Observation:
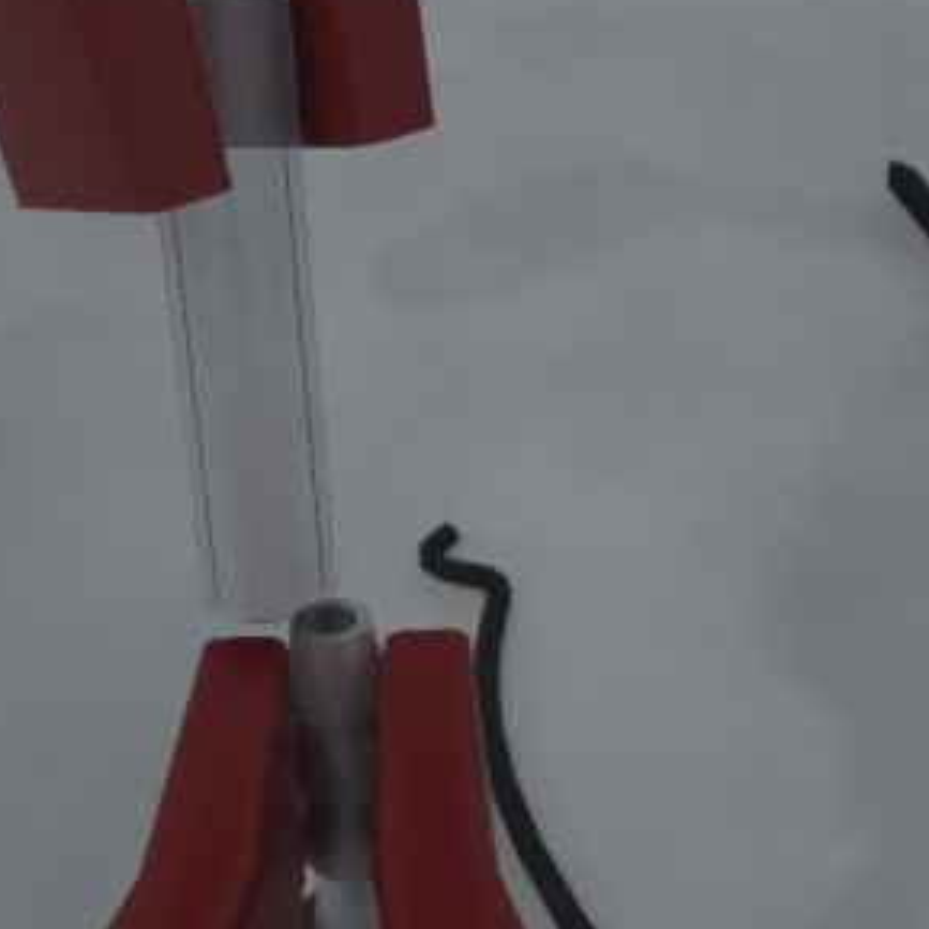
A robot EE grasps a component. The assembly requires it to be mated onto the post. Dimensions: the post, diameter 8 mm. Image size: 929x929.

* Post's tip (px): (331, 620)

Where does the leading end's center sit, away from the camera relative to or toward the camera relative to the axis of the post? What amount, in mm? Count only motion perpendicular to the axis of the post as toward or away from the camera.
Away, 3.7 mm

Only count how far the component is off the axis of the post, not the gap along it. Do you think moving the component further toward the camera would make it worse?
No
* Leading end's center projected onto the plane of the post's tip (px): (271, 602)

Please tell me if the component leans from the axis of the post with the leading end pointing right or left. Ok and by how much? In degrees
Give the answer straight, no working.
Left, 1 deg
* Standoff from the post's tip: 1.2 mm

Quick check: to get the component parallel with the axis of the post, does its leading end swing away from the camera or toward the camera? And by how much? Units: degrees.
Away, 1 deg
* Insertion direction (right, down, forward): [0.07, 0.92, 0.39]
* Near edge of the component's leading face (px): (273, 624)
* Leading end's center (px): (270, 589)
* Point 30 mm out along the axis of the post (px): (291, 250)
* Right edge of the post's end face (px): (371, 614)
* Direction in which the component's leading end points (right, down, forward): [0.05, 0.93, 0.37]
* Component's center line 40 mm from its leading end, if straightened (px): (208, 86)
